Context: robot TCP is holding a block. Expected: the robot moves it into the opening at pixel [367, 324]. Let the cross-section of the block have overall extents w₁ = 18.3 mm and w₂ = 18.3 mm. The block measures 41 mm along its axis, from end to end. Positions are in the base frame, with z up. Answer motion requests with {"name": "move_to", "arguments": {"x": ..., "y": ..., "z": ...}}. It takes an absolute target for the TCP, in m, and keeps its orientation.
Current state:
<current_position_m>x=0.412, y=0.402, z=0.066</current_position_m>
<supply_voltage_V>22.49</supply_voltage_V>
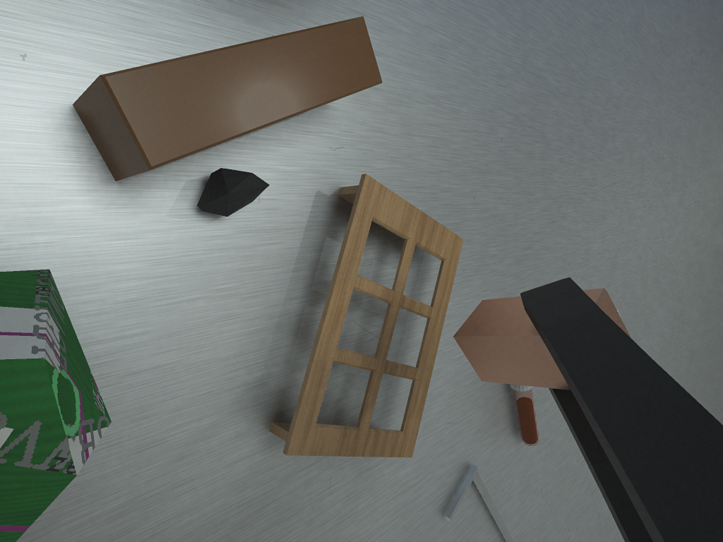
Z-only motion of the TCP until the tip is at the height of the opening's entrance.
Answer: {"name": "move_to", "arguments": {"x": 0.412, "y": 0.402, "z": 0.034}}
